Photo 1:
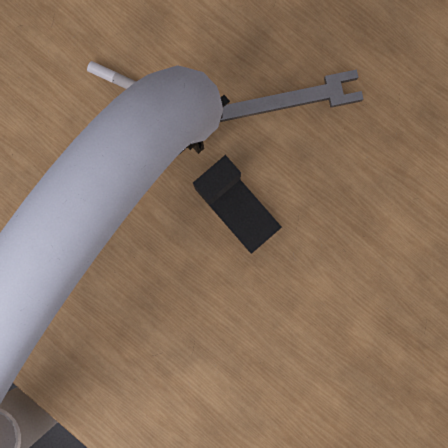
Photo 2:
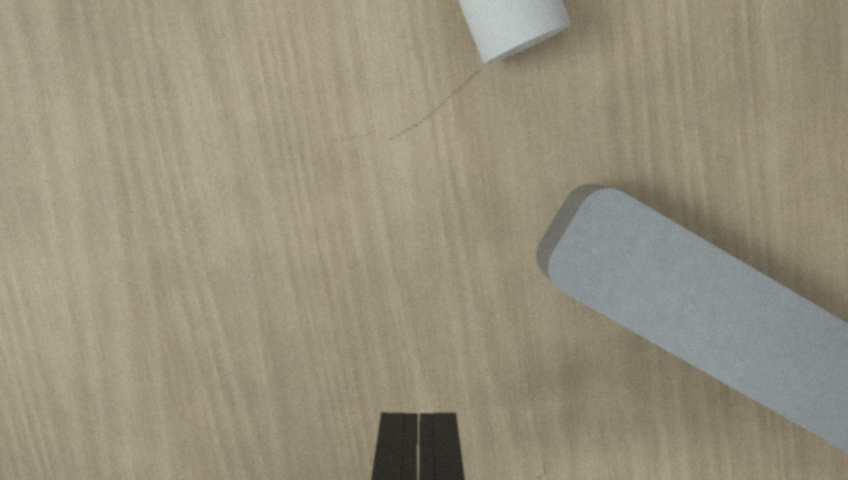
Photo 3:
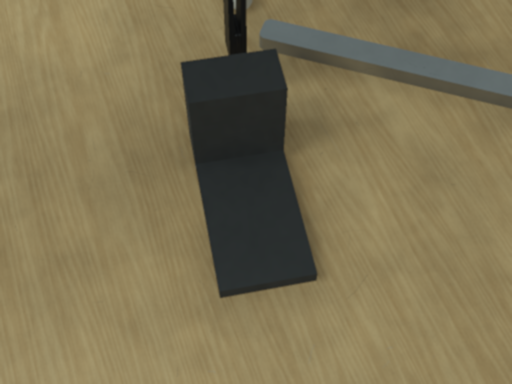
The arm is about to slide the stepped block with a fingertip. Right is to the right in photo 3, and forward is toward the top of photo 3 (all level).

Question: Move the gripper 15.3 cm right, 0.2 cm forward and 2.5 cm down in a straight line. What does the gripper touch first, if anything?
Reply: The wrench
